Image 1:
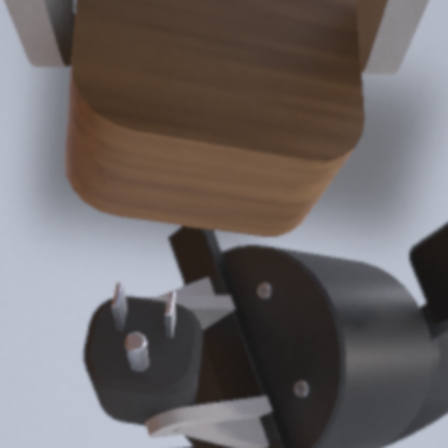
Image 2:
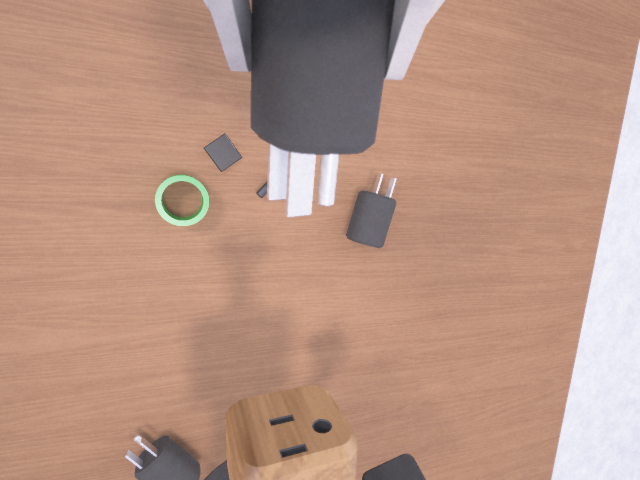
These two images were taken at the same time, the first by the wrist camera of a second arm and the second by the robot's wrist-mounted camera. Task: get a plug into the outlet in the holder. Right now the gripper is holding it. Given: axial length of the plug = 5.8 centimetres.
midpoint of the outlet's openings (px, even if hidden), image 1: (228, 145)
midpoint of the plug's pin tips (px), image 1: (140, 318)
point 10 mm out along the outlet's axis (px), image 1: (212, 183)
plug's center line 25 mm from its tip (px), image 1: (144, 353)
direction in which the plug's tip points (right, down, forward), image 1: [0.07, -0.27, -0.96]
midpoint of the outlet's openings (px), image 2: (303, 430)
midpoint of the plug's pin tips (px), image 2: (305, 205)
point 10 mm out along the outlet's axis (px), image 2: (304, 401)
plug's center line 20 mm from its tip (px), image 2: (311, 128)
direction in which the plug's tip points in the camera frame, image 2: [-0.09, 0.91, 0.41]
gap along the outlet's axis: 68 mm
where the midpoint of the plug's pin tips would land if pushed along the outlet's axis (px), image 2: (300, 423)
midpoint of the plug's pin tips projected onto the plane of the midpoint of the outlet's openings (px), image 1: (206, 140)
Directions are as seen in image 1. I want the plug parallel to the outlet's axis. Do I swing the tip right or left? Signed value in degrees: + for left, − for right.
-10
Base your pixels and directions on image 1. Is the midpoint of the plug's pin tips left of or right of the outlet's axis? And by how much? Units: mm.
3 mm left
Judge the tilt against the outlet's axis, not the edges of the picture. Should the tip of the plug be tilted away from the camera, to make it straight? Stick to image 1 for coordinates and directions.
Yes
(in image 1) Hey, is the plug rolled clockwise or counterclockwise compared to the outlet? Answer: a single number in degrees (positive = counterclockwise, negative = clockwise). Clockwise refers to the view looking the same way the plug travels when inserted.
8
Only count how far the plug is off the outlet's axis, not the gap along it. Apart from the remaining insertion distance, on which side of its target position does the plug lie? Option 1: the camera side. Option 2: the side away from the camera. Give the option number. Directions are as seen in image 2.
2
